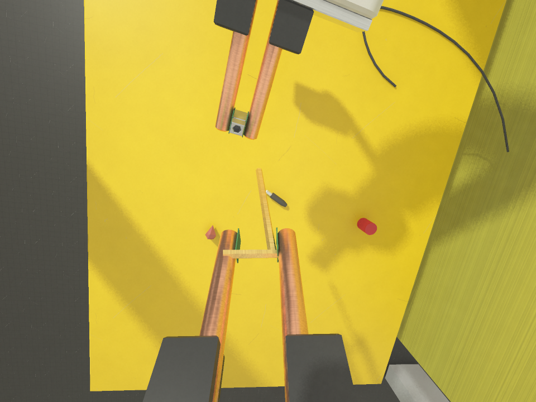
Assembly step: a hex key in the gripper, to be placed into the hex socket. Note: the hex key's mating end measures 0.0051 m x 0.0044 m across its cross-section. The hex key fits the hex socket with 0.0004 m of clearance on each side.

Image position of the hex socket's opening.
[236, 129]
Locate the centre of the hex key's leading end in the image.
[258, 170]
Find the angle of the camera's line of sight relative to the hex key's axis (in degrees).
37°
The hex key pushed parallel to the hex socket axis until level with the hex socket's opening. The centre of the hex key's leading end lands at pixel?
[259, 165]
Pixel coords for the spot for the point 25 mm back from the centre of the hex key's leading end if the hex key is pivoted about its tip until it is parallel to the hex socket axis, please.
[257, 190]
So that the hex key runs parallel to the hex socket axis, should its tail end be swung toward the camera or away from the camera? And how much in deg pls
0°
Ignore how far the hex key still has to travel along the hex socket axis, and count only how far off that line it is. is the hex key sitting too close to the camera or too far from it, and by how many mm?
too far from the camera, 27 mm
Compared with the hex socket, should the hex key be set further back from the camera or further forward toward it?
Further forward
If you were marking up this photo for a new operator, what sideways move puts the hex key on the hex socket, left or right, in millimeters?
Left, 21 mm
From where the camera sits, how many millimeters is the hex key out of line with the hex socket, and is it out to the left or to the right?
21 mm, to the right
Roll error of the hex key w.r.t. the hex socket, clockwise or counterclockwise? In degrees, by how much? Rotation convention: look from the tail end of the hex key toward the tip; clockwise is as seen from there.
Can't tell exactly from this view: somewhere between 15° clockwise and 21° counterclockwise. I'd look again from closer, or from another side.
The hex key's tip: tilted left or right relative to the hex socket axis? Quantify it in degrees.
left, 9°
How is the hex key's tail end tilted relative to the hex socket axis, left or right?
right
